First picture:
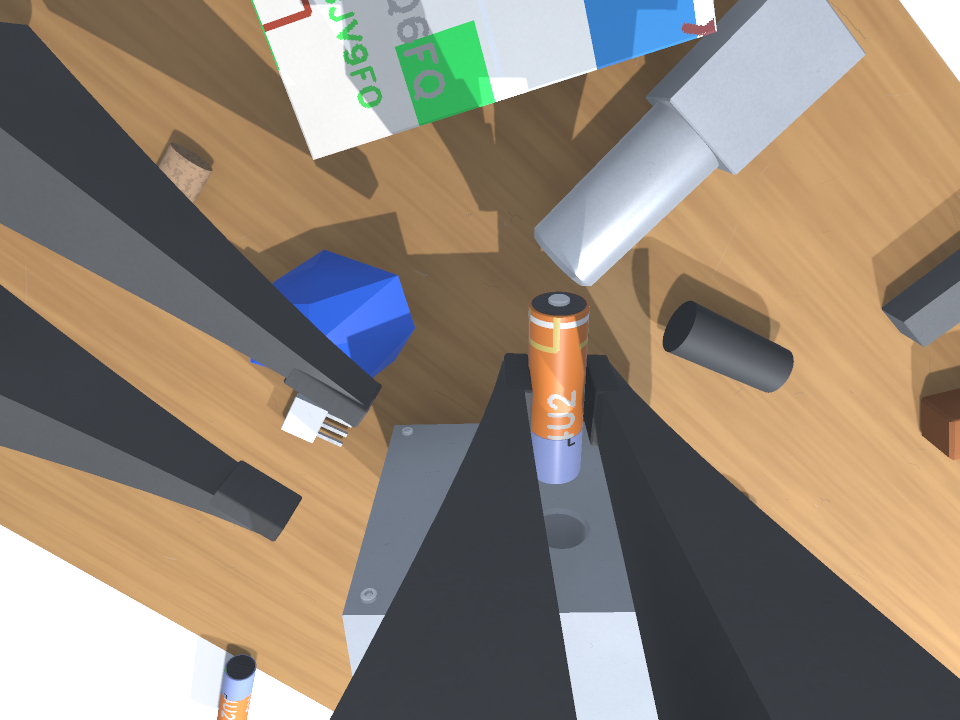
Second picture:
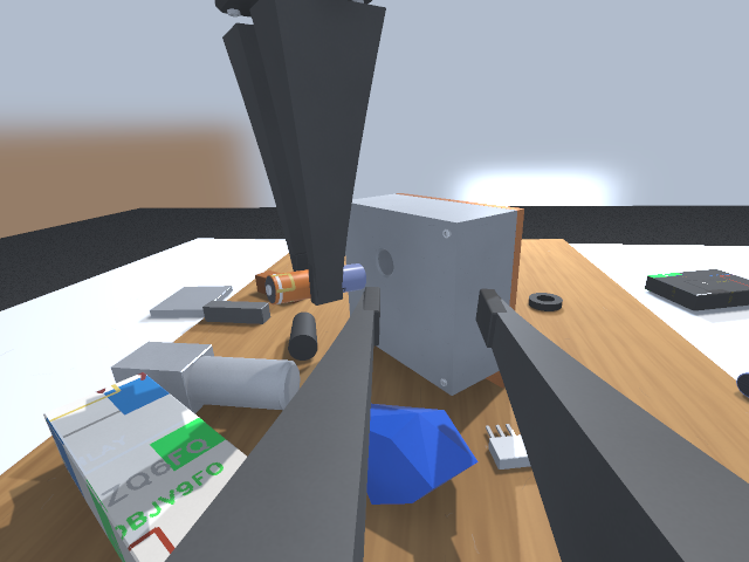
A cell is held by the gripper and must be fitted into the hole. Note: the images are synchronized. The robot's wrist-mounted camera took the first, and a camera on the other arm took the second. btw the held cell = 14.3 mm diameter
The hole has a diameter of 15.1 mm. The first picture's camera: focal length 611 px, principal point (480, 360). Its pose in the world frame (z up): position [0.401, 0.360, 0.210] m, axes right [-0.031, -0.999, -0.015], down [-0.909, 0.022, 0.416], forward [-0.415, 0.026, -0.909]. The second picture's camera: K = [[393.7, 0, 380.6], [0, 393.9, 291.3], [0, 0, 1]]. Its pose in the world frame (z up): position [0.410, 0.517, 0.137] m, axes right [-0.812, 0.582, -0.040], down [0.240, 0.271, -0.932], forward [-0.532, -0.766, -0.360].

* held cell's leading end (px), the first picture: (554, 467)
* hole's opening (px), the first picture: (559, 527)
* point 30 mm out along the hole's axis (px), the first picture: (562, 436)
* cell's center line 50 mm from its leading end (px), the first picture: (559, 302)
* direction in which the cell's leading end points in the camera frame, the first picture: [0.04, 0.86, 0.50]
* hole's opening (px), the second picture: (384, 262)
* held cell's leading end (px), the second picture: (359, 276)
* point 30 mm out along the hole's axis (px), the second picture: (338, 274)
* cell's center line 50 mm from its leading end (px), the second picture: (270, 289)
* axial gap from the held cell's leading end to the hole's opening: 17.8 mm
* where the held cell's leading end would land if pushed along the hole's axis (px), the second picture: (386, 269)
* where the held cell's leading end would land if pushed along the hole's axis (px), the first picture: (552, 519)

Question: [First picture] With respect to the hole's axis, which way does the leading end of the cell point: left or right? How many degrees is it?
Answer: 0°

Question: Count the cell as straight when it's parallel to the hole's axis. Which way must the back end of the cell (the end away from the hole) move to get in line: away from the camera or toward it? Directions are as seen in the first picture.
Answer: Away from the camera

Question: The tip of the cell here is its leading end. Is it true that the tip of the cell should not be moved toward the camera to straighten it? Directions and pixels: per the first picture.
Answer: No

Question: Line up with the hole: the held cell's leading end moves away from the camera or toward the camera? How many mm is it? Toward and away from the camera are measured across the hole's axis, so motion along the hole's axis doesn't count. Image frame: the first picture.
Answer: toward, 3.4 mm

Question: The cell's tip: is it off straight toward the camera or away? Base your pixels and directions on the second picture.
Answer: Away, by 2°.
